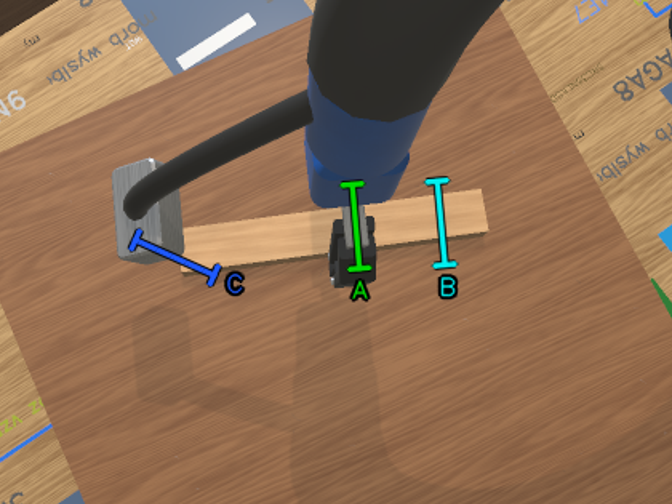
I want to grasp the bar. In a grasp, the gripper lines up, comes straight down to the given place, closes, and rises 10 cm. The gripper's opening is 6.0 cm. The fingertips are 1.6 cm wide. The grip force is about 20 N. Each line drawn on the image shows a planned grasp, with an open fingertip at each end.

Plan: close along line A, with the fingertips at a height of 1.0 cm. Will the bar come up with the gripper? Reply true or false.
true
